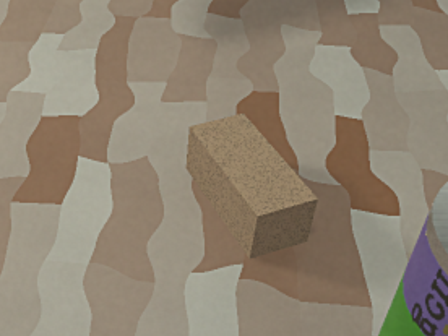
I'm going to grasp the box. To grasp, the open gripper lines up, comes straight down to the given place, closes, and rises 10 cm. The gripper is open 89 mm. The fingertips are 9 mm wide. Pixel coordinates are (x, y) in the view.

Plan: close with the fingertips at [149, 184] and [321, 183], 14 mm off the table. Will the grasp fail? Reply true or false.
false
